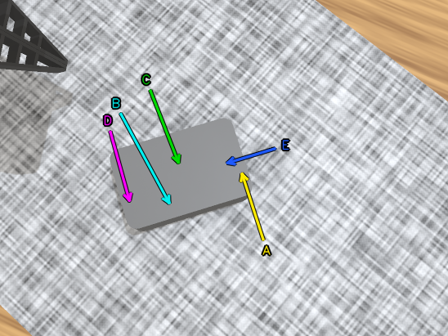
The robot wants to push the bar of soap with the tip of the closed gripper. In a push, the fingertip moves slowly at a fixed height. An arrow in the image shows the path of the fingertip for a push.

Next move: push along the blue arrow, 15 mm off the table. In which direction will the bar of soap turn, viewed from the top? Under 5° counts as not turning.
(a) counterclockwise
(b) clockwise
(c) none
c
